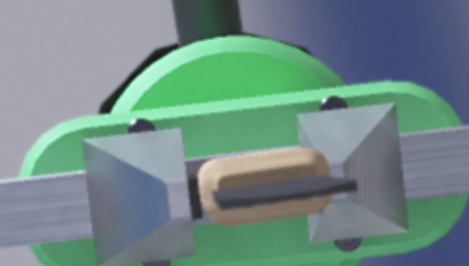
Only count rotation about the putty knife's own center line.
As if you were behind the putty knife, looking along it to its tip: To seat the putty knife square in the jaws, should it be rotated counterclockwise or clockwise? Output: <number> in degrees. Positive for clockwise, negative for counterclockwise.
-1
